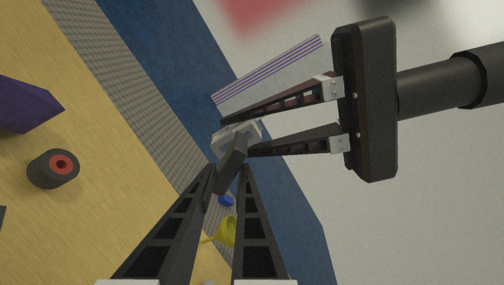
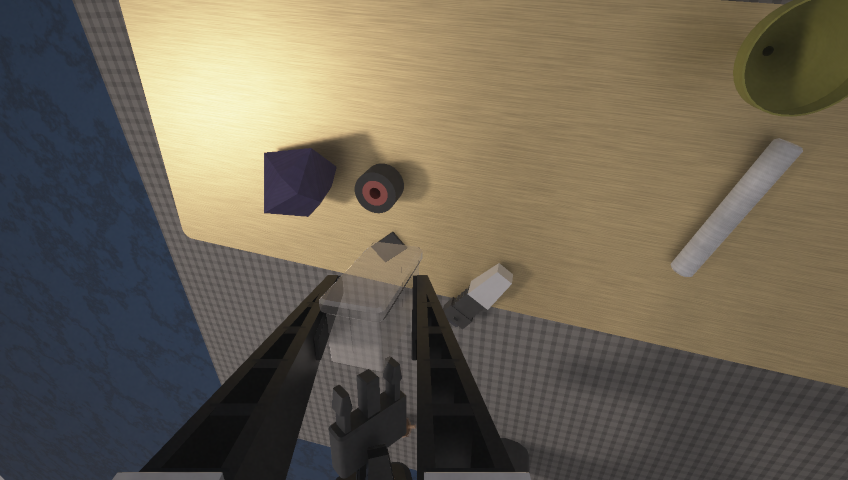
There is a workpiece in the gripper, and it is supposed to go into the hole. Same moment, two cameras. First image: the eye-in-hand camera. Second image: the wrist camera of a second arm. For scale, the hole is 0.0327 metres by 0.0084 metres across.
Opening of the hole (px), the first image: (235, 142)
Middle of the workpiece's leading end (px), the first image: (232, 147)
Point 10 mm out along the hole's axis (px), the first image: (234, 147)
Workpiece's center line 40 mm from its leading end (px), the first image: (228, 172)
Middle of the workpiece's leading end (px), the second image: (367, 375)
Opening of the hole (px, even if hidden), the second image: (379, 327)
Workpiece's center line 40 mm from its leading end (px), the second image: (371, 446)
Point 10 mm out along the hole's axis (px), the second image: (381, 348)
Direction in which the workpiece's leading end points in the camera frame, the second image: [0.02, -0.91, -0.40]
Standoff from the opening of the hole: 23.1 mm
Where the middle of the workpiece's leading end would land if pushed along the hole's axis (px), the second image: (364, 328)
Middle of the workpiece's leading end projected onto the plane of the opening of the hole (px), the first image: (234, 136)
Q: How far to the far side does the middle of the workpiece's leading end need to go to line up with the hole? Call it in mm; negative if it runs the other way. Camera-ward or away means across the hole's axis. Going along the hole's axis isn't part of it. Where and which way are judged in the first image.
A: 5.7
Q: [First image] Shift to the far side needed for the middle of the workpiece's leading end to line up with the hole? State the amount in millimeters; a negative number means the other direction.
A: 5.7
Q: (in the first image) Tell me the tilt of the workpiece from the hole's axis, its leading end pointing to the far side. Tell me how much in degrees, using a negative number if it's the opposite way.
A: 2
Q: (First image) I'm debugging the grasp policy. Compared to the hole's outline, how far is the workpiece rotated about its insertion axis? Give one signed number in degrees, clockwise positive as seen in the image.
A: -31°
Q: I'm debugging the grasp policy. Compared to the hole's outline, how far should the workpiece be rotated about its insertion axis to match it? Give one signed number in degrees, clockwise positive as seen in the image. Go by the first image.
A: 31°
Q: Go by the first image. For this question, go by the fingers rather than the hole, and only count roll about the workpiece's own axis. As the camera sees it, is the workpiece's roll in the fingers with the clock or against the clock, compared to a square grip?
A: with the clock
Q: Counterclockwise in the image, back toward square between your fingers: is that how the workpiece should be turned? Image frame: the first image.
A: Yes
